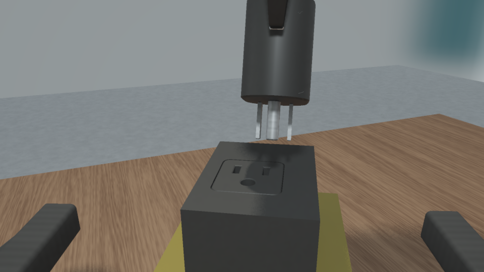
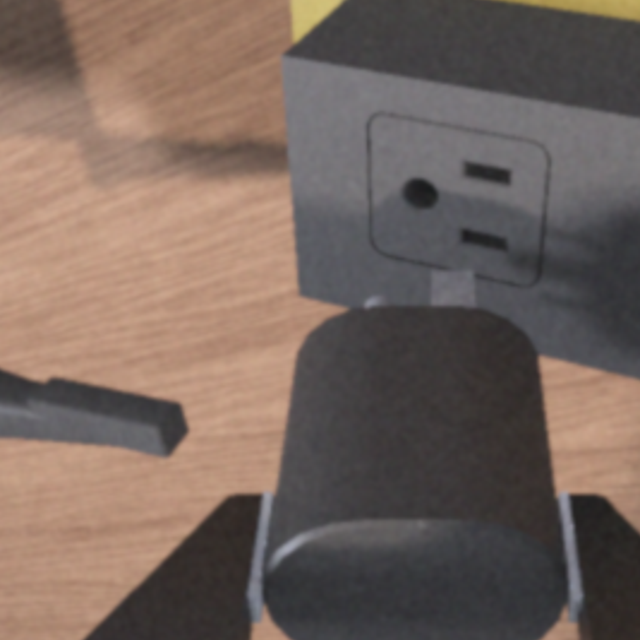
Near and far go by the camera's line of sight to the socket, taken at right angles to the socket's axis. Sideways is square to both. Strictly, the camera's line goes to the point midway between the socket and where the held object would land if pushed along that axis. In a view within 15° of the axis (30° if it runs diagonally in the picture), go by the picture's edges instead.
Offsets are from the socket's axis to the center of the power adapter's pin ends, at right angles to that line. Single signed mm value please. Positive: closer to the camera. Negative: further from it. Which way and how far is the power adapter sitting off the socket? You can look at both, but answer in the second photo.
-8.4
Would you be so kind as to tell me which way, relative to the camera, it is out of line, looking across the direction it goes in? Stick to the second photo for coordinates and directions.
Away from the camera
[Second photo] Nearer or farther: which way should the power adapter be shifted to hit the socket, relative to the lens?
Nearer
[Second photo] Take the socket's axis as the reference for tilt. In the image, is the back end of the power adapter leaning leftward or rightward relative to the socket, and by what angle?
Rightward, 18.8°
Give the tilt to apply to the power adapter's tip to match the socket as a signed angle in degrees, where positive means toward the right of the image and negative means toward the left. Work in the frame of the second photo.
+18.8°
